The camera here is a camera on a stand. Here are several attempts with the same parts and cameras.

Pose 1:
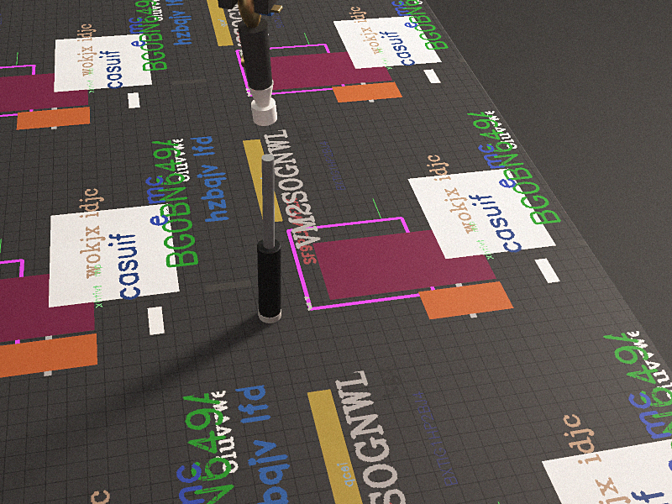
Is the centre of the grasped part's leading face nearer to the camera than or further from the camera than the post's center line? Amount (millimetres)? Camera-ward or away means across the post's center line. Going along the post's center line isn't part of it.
1.3 mm further
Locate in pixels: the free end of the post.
[267, 157]
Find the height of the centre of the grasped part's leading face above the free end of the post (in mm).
23.5

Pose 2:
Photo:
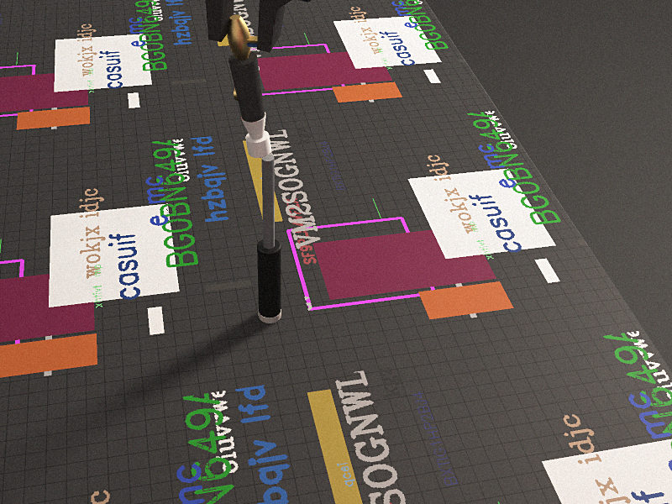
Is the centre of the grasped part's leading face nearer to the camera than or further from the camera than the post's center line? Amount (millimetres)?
1.5 mm further
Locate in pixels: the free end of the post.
[267, 157]
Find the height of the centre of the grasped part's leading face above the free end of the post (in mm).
2.9

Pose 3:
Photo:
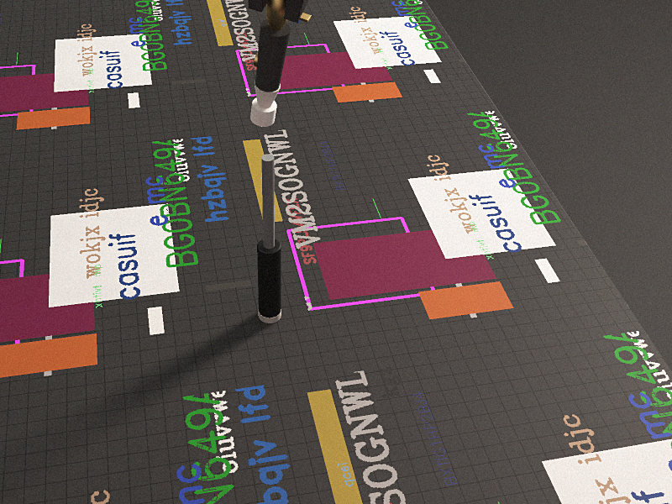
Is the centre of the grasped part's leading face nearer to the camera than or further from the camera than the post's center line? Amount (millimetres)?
2.6 mm nearer
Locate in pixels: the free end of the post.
[267, 157]
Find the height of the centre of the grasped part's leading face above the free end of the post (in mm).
25.8

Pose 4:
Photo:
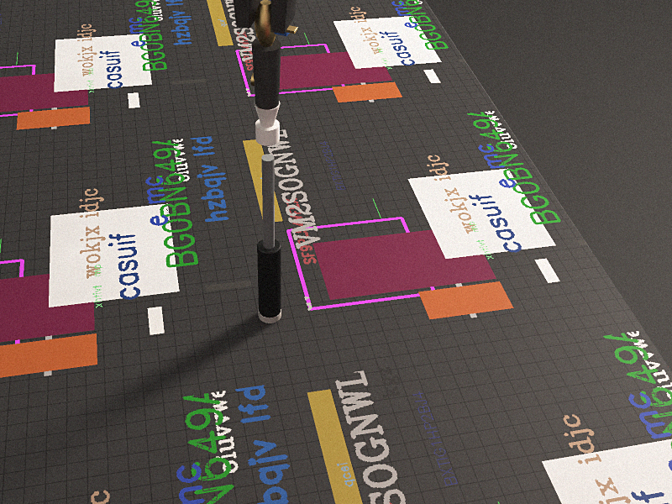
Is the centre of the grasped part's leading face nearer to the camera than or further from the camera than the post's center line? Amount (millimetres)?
0.0 mm
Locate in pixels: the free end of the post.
[267, 157]
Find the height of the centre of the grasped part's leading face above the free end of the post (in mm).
11.5

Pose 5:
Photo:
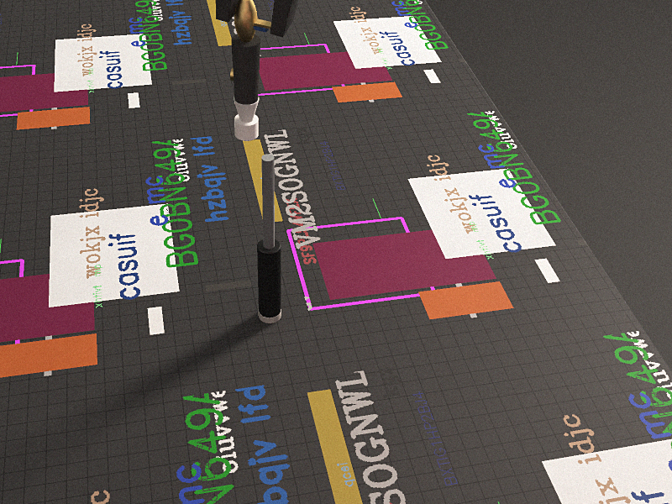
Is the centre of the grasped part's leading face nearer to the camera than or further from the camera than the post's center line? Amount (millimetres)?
4.4 mm further
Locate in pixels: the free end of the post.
[267, 157]
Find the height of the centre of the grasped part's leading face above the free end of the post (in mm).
11.8

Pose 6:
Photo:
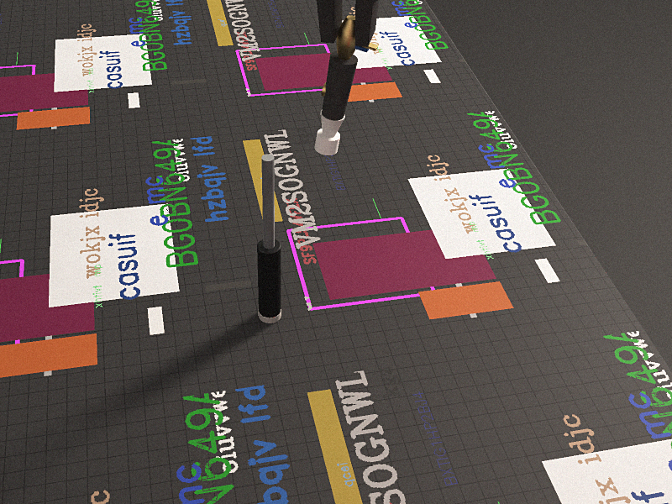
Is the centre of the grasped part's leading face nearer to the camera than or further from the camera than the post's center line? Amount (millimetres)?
7.3 mm further
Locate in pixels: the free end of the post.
[267, 157]
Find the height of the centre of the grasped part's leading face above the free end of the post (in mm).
1.0

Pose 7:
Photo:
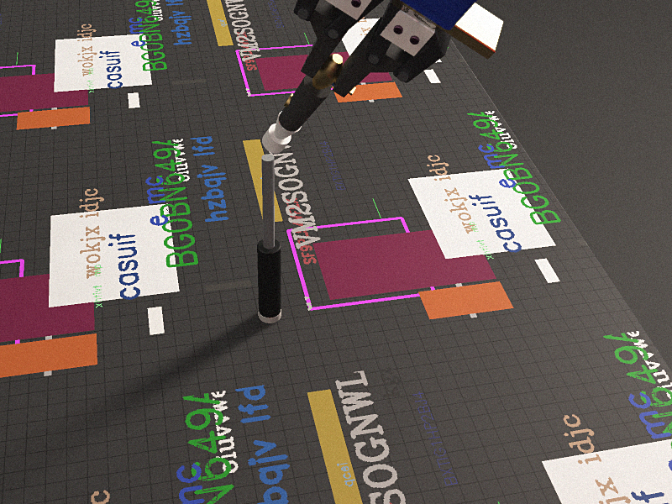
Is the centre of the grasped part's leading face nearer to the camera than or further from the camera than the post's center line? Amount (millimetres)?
2.1 mm nearer
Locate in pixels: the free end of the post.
[267, 157]
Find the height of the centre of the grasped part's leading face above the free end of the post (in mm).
10.6

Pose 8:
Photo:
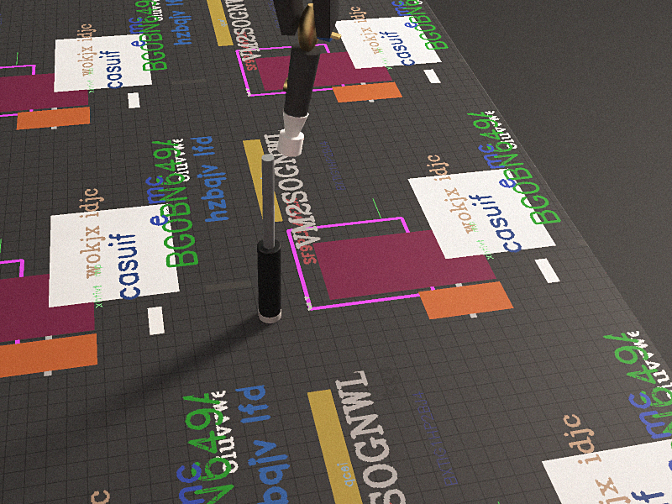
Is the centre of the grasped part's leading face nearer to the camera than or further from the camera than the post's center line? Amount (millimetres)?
13.5 mm nearer
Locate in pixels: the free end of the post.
[267, 157]
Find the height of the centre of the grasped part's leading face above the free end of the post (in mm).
13.5
